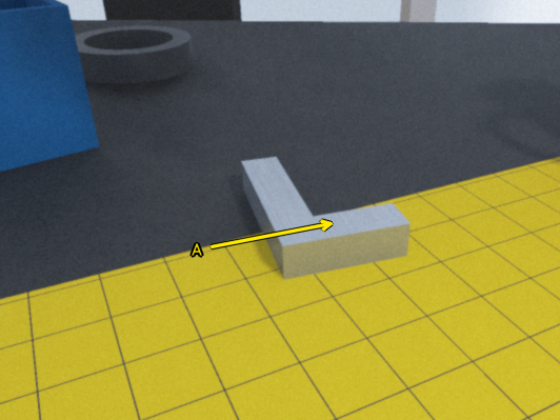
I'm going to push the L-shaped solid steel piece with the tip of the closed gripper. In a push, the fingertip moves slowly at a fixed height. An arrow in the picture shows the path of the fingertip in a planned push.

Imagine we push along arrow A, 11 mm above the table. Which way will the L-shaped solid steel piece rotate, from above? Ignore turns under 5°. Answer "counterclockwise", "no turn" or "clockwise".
counterclockwise
